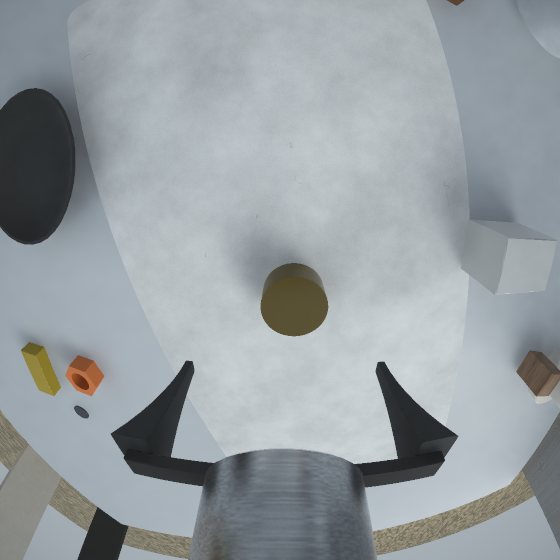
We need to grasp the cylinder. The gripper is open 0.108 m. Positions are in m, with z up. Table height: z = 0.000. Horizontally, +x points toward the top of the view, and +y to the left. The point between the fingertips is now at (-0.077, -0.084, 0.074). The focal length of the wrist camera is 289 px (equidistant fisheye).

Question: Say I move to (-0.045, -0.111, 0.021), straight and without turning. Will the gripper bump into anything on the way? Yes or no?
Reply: No

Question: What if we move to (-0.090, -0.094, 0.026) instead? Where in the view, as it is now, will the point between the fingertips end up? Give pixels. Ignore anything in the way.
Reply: (299, 339)

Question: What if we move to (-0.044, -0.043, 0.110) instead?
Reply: (189, 361)

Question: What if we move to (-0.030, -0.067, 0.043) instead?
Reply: (257, 271)

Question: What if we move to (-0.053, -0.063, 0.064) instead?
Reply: (248, 323)

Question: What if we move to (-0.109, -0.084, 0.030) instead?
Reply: (284, 362)

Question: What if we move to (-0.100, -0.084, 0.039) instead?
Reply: (284, 360)

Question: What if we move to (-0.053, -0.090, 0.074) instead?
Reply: (297, 334)

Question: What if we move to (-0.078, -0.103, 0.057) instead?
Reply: (316, 352)
